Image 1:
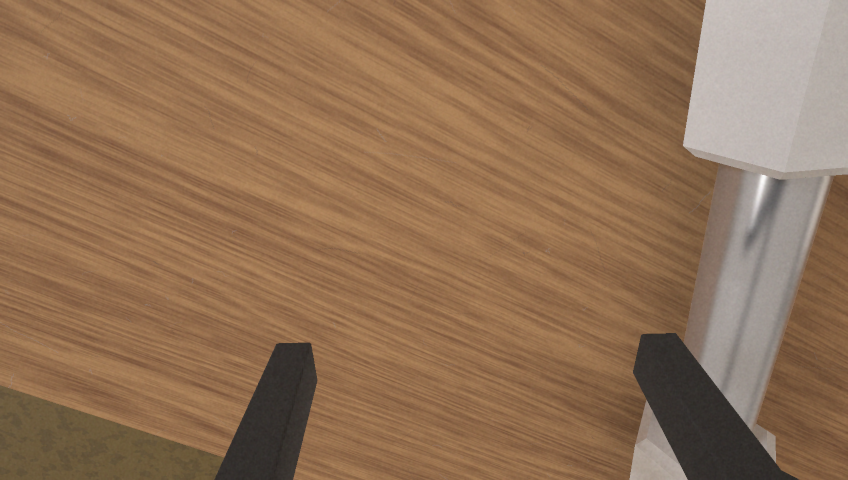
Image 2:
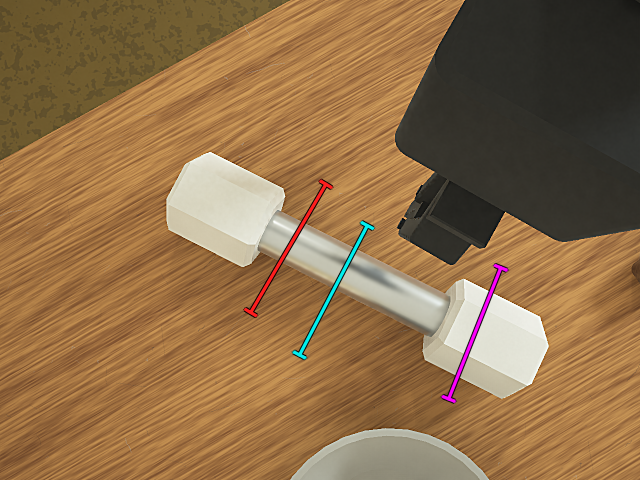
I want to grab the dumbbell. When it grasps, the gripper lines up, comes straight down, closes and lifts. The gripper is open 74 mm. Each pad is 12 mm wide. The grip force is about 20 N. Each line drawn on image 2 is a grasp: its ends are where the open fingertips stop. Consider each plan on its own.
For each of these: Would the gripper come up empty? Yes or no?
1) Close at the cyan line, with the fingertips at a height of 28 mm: Yes
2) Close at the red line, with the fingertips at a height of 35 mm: Yes
